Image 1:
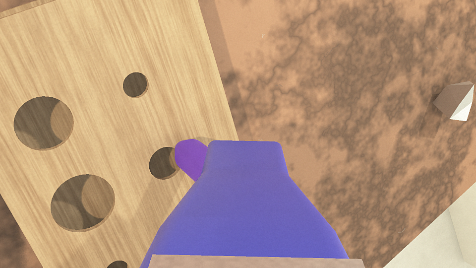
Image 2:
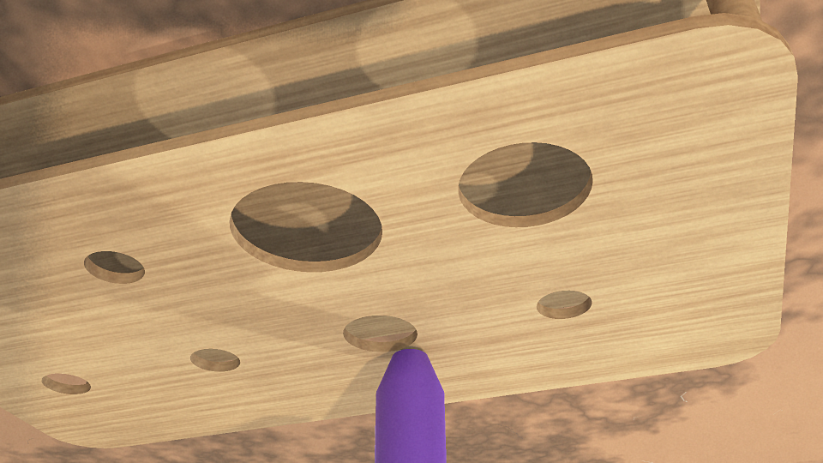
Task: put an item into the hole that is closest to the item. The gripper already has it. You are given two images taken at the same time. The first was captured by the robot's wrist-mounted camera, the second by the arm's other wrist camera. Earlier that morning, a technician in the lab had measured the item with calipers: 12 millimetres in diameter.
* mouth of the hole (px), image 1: x=165, y=163
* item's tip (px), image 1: x=182, y=148
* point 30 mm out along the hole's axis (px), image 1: x=198, y=195
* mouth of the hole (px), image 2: x=380, y=334
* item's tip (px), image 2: x=410, y=357
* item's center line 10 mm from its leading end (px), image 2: x=410, y=409
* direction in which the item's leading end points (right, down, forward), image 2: [0.00, -0.81, 0.59]
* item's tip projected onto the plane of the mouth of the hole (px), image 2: x=410, y=351
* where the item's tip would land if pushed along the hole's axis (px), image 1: x=181, y=147

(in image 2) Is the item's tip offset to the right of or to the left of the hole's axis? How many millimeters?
5.3 mm right

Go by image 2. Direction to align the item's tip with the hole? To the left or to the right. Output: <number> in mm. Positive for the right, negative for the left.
-5.3

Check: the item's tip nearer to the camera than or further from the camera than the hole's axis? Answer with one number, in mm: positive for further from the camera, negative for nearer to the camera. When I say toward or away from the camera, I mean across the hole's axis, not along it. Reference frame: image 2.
6.4
